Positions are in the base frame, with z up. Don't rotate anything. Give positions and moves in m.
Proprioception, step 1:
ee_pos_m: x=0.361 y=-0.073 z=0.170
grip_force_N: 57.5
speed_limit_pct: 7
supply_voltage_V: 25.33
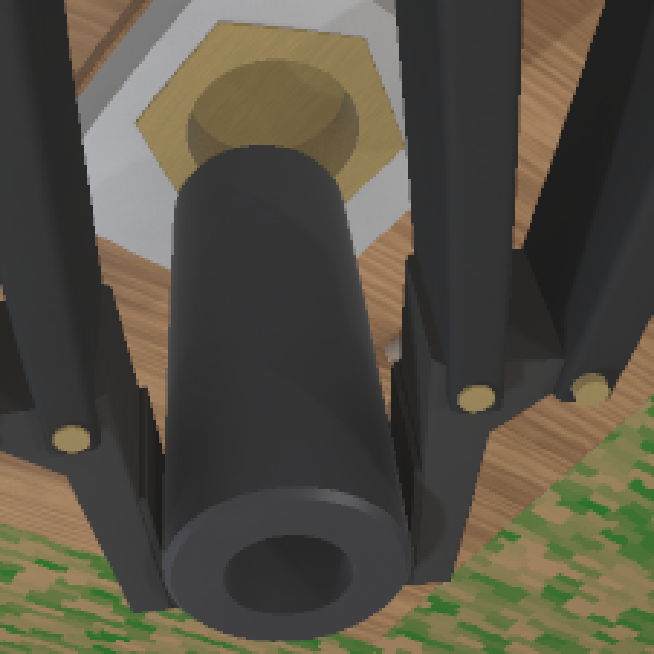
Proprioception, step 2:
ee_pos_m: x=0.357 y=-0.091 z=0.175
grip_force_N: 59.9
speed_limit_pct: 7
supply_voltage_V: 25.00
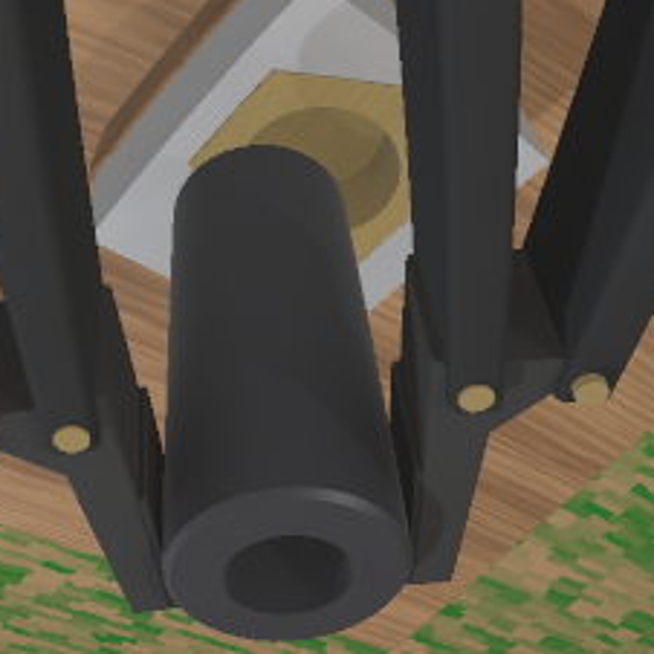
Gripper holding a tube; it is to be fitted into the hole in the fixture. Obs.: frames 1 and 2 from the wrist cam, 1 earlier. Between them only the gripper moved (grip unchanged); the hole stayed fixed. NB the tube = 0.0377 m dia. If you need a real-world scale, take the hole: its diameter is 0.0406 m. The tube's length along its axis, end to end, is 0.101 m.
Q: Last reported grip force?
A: 59.9 N

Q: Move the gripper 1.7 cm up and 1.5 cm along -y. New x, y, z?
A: x=0.357 y=-0.106 z=0.192

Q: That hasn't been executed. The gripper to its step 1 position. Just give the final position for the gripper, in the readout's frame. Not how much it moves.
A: x=0.361 y=-0.073 z=0.170
